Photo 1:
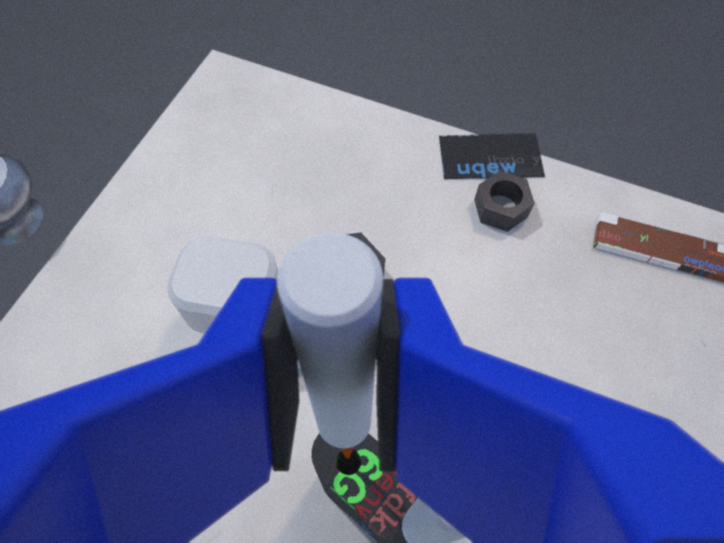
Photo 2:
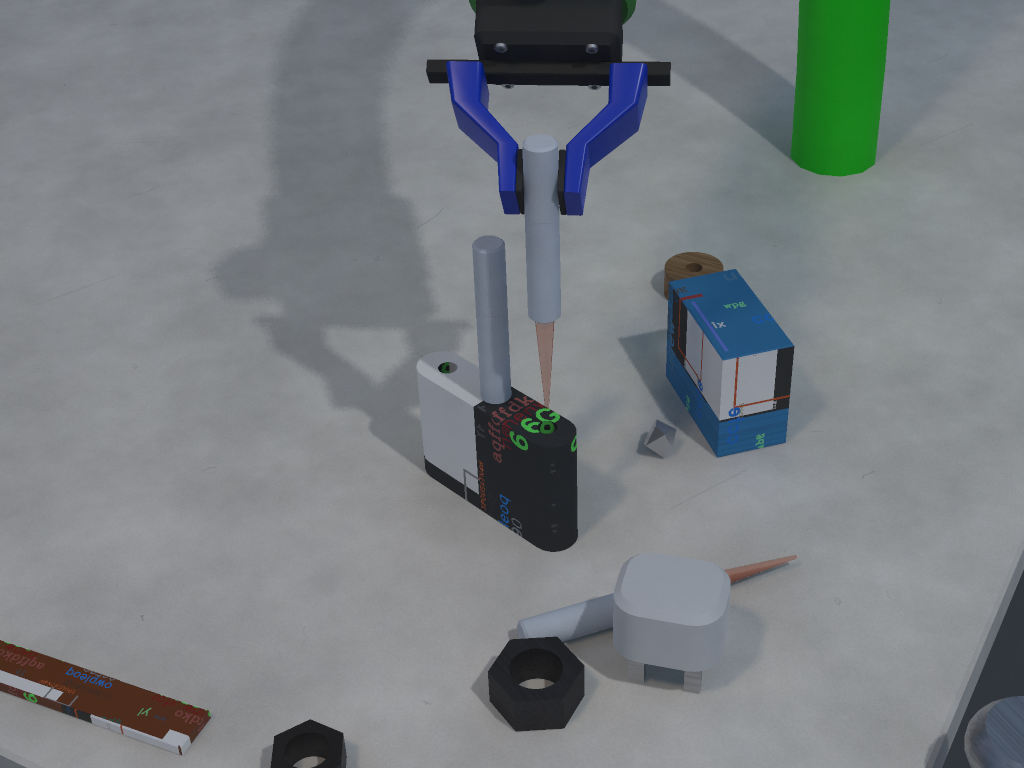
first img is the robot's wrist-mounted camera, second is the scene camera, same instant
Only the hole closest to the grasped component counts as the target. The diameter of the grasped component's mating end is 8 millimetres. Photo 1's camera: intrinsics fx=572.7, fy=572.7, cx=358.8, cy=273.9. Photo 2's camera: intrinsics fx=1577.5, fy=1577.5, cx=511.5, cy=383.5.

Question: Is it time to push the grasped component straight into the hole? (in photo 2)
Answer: Yes. It's lined up and straight, so guide it straight in.

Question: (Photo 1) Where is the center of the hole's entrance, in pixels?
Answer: (348, 461)

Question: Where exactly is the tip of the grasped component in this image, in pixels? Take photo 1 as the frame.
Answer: (347, 455)

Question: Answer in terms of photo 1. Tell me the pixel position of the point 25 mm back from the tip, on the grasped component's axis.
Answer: (346, 439)

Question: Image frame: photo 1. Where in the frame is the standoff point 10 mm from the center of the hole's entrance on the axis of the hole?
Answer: (348, 456)

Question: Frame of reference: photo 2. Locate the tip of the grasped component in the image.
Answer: (547, 407)

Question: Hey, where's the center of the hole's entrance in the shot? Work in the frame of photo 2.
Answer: (547, 427)

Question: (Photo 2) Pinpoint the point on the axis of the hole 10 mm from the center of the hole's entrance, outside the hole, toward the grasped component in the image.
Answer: (546, 408)

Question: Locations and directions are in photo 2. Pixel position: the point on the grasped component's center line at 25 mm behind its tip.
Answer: (545, 358)

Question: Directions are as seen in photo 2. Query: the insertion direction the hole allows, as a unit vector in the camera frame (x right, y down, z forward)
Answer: [0.03, 0.80, 0.60]

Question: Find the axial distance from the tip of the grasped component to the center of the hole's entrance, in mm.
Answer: 10.3

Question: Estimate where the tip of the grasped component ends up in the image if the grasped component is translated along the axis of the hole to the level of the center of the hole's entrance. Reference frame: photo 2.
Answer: (547, 427)

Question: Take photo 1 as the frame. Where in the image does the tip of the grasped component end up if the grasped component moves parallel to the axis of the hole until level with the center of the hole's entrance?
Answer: (348, 461)
